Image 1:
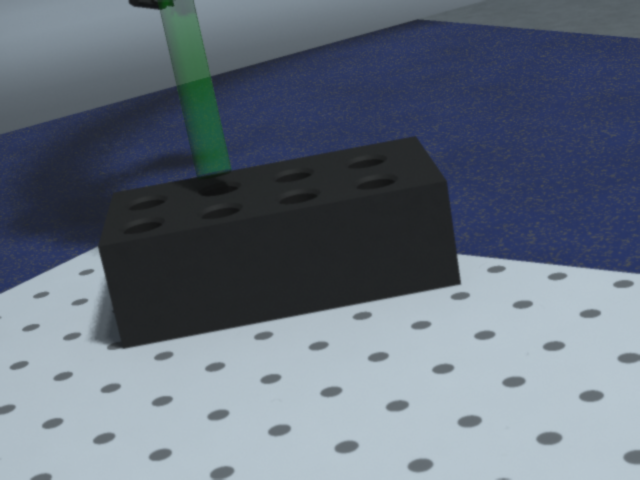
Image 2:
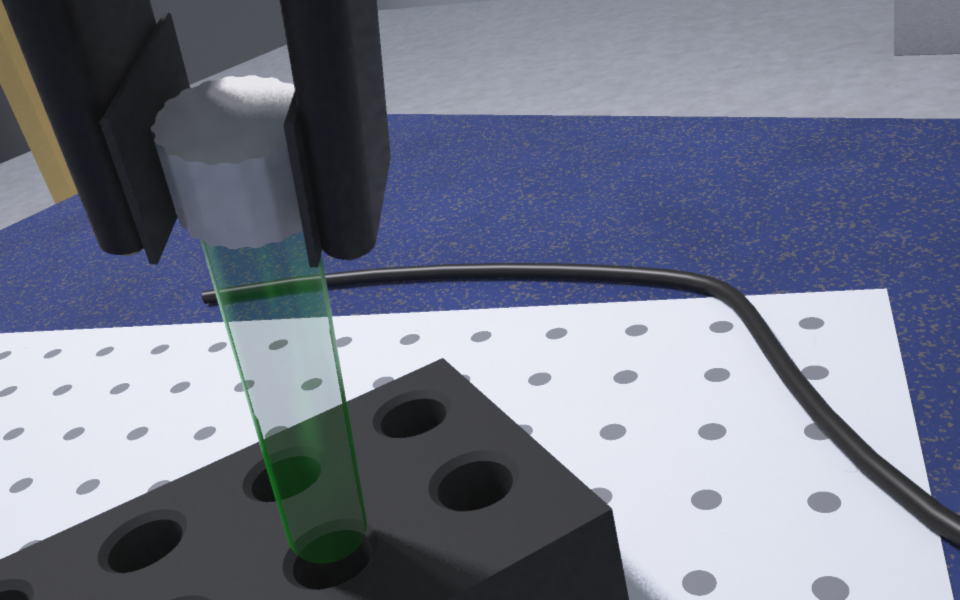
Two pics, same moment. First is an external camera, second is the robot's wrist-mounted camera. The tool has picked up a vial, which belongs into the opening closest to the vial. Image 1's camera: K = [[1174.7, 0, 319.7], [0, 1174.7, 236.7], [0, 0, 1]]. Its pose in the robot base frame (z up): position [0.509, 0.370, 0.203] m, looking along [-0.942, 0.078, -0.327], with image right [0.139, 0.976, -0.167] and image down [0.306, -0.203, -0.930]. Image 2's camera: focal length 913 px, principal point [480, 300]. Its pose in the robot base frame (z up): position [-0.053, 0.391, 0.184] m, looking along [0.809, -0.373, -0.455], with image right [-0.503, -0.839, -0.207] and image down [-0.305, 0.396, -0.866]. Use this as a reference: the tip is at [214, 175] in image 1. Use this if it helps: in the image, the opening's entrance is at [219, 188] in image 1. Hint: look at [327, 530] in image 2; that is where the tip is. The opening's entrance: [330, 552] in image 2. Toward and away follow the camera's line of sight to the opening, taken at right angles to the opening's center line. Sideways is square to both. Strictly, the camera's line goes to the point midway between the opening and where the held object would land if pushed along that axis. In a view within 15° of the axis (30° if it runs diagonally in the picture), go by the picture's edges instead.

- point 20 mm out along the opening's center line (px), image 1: [209, 138]
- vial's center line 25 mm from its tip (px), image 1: [200, 112]
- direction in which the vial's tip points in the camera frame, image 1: [0.22, 0.98, -0.02]
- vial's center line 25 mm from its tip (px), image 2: [307, 442]
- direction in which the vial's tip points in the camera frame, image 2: [0.00, 0.71, 0.70]
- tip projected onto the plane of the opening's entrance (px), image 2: [336, 552]
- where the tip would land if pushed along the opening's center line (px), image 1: [217, 188]

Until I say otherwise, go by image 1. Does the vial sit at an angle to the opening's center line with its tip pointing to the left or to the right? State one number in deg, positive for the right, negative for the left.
1

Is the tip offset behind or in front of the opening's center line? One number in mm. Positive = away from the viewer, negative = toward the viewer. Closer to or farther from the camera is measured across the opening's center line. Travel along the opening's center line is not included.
1

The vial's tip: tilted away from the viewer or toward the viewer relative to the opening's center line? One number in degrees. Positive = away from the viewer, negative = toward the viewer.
-21

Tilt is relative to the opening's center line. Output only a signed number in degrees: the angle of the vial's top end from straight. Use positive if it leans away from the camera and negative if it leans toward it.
21

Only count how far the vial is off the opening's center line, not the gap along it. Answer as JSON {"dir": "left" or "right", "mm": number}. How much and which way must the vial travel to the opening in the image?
{"dir": "right", "mm": 1}

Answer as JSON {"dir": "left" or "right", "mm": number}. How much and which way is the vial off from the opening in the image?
{"dir": "left", "mm": 1}

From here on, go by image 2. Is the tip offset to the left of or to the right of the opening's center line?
right
